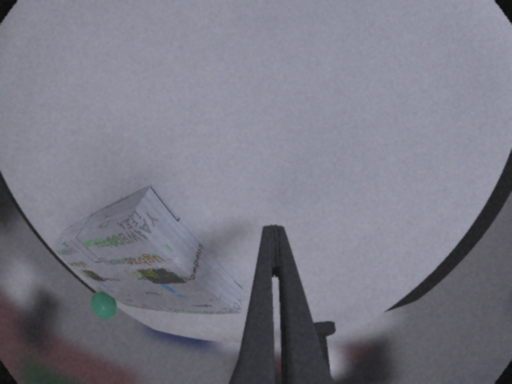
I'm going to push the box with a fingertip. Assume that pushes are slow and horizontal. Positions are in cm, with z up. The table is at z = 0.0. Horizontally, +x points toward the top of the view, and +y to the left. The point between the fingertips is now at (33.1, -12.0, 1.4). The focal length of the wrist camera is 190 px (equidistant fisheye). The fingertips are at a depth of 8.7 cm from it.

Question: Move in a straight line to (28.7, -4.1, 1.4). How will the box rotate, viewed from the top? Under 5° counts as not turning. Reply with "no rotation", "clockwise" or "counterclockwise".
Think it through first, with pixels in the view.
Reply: The push goes from (272, 231) to (155, 266).
In the view, it goes mostly left.
The center of mass is at (130, 272).
The push's line passes through the center of mass.
Pushing left, through the center of mass, slides it with almost no turn.
Answer: no rotation

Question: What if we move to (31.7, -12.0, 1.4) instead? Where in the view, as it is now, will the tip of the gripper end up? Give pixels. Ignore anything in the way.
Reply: (271, 248)

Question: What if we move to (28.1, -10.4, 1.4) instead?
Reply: (243, 279)

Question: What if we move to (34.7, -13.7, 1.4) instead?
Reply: (314, 206)

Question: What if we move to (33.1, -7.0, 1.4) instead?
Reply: (171, 227)

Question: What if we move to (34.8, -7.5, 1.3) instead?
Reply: (172, 199)
